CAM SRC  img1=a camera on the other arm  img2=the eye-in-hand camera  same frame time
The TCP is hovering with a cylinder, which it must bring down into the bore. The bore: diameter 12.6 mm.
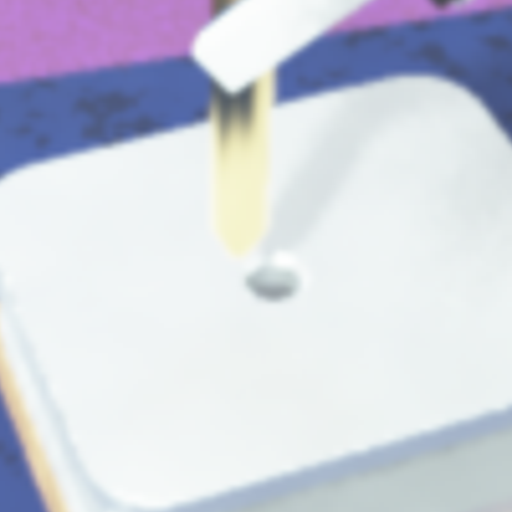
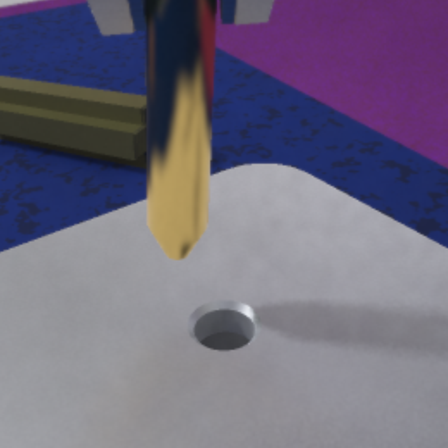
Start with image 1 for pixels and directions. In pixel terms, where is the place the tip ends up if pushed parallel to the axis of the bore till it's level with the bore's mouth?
(239, 300)

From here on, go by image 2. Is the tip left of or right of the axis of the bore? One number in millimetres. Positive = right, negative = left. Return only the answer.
-8.6

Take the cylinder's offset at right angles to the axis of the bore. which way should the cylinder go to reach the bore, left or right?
right

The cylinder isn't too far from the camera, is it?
Yes, it is.

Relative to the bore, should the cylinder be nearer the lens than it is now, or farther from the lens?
Nearer

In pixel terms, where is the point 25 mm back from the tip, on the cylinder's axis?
(178, 143)

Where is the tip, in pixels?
(177, 252)

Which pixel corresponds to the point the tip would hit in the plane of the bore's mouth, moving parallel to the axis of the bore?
(181, 306)

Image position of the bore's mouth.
(224, 324)

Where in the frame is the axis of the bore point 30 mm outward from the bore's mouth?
(217, 198)

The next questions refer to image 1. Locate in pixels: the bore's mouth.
(274, 277)

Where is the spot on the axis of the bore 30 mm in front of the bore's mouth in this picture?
(275, 168)

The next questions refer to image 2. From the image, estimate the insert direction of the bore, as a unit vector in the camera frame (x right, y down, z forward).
[0.09, 0.89, 0.44]

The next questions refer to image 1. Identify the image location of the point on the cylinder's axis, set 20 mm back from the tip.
(240, 171)

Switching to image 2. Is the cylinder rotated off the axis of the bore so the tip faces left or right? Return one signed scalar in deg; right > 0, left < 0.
-5

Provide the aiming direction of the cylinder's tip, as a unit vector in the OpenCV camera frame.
[0.00, 0.89, 0.45]

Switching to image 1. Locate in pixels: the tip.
(238, 251)

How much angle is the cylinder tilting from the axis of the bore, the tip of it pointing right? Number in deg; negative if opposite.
-1
